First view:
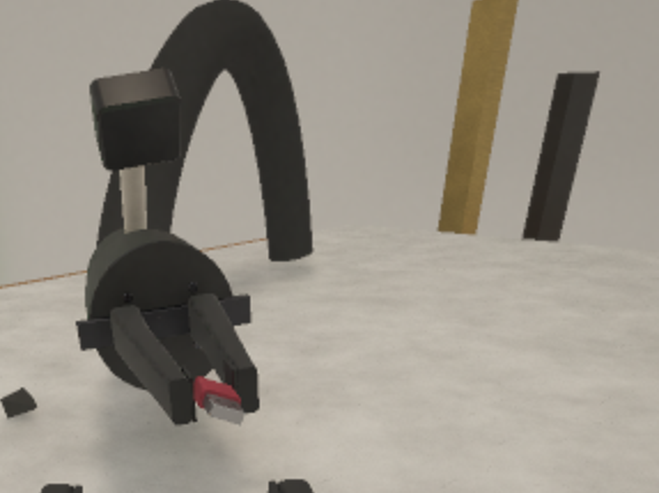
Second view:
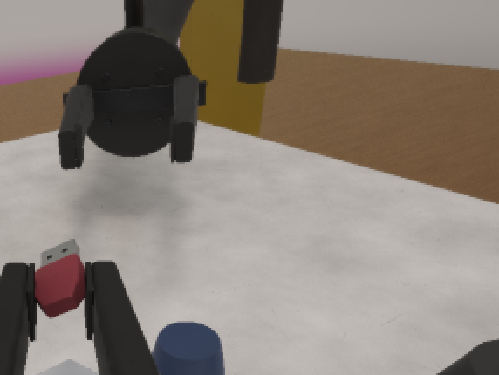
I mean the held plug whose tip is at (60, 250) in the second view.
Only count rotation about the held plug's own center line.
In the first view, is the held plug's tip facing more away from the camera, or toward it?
Toward
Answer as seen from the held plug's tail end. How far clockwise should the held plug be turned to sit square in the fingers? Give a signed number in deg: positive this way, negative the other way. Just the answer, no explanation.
26
